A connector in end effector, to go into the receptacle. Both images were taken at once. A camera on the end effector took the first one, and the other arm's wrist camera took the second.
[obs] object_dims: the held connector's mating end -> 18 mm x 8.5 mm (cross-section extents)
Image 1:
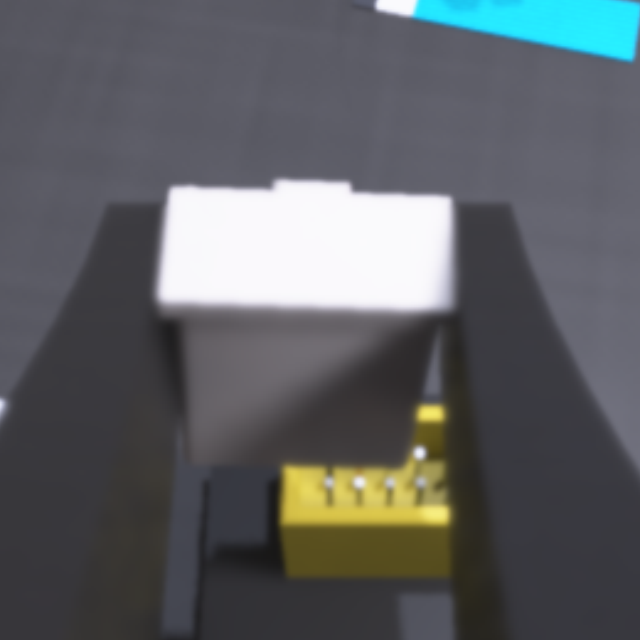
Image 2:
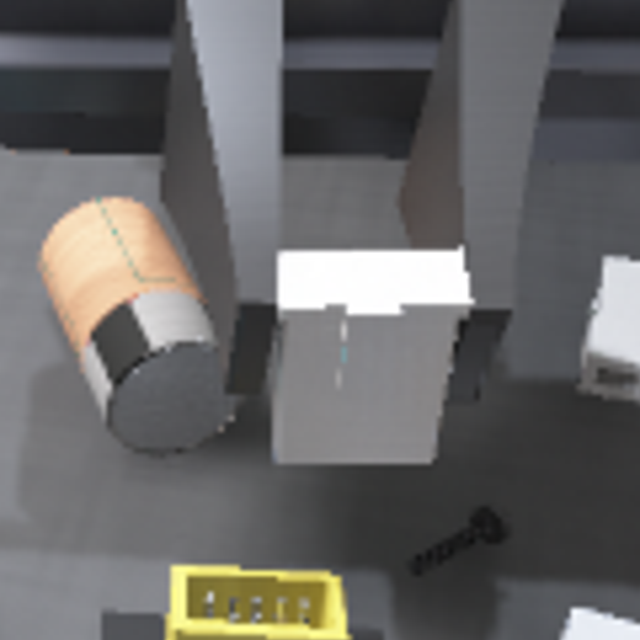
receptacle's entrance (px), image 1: (390, 462)
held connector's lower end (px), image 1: (296, 419)
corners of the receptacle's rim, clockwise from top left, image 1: (297, 419), (481, 419), (486, 507), (296, 507)
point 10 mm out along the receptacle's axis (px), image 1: (393, 424)
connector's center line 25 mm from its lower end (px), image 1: (310, 247)
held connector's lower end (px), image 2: (350, 440)
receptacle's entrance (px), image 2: (259, 600)
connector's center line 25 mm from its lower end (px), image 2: (370, 277)
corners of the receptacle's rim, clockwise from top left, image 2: (185, 571), (330, 580), (335, 629), (186, 620)
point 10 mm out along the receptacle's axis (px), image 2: (267, 543)
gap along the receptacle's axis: 23.1 mm
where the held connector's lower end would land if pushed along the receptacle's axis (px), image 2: (324, 578)
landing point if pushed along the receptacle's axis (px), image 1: (303, 509)

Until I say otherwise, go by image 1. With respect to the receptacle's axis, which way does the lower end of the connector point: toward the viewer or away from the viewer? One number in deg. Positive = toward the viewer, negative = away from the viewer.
6

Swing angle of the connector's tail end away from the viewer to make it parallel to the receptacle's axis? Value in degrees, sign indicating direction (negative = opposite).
-6

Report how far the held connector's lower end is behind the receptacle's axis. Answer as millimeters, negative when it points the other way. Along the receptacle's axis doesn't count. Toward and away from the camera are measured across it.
-4.7

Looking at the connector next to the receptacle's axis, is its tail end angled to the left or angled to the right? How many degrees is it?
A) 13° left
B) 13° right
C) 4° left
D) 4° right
D

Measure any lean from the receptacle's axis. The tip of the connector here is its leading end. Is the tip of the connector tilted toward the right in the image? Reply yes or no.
no

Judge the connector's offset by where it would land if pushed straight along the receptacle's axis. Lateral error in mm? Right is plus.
-8.4 mm

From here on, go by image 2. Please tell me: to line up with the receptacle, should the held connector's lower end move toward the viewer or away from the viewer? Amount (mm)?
toward, 6.0 mm

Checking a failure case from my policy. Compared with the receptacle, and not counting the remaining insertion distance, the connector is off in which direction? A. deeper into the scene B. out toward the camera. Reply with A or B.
A

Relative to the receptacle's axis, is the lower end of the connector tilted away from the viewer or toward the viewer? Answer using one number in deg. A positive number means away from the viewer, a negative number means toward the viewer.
6

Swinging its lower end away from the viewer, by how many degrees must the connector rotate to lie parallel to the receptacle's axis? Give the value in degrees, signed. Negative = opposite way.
-6

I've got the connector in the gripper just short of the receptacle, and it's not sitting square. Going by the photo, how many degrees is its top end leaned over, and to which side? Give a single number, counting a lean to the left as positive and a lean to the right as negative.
3°

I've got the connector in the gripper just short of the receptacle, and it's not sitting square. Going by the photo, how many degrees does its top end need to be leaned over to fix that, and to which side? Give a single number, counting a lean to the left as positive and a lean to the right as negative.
-3°
